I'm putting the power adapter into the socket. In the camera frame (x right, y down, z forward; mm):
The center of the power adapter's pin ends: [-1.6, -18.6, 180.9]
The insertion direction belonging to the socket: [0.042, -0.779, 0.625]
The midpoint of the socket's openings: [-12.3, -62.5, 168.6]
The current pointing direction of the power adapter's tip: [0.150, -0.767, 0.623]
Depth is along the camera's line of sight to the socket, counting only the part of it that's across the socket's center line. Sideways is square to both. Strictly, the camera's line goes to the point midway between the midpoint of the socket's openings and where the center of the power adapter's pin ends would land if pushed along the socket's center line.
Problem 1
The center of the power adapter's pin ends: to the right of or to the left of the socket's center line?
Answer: Right
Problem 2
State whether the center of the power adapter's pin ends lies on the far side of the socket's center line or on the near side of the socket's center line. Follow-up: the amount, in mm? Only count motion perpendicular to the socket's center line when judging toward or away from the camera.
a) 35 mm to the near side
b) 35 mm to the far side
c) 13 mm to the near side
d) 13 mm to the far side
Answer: b
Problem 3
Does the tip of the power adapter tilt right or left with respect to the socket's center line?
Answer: Right
